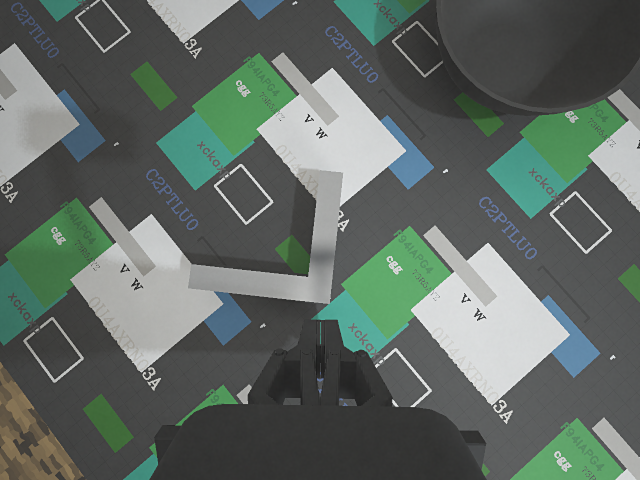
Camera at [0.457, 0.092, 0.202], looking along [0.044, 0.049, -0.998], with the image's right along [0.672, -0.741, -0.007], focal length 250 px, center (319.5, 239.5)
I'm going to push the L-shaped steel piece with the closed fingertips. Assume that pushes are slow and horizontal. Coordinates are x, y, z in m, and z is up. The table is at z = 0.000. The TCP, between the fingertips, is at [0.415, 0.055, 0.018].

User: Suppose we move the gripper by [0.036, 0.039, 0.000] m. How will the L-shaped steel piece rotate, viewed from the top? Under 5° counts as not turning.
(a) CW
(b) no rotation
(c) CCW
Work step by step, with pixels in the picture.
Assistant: The push goes from [320, 334] to [314, 261].
In the picture, it goes mostly up.
The center of mass is at [291, 257].
The push's line passes right of the center of mass.
Pushing up, right of the center of mass, turns it counterclockwise.
Answer: c
